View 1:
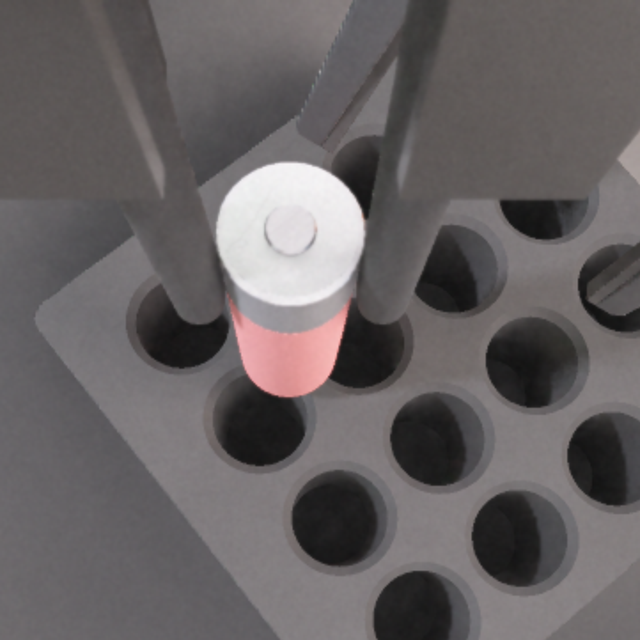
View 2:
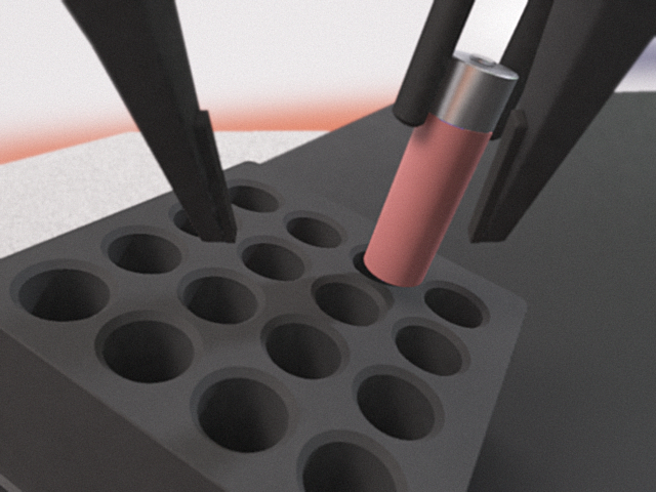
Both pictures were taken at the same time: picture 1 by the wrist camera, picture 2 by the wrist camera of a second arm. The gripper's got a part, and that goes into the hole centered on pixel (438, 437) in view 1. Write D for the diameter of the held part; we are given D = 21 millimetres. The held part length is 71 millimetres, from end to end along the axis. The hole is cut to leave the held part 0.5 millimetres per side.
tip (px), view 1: (288, 350)
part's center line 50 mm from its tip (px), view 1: (289, 277)
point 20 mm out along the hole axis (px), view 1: (456, 424)
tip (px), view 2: (393, 268)
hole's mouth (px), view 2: (274, 257)
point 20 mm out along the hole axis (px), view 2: (289, 206)
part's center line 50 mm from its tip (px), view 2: (452, 130)
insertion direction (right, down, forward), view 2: [-0.28, 0.82, 0.51]
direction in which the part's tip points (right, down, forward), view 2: [-0.28, 0.82, 0.51]
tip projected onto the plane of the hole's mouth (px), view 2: (384, 288)
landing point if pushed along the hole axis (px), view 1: (288, 359)
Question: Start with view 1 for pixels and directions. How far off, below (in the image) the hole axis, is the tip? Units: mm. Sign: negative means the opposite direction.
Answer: -18.1
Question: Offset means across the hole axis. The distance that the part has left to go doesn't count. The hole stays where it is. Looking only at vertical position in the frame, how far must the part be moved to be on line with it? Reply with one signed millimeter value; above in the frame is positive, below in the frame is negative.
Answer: -18.1 mm
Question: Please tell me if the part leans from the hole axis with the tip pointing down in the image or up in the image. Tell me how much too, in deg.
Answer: 0 degrees
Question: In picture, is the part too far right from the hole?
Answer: No
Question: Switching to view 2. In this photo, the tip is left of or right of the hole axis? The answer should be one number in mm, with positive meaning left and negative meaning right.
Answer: -38.7
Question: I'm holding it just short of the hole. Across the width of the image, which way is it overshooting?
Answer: To the right.
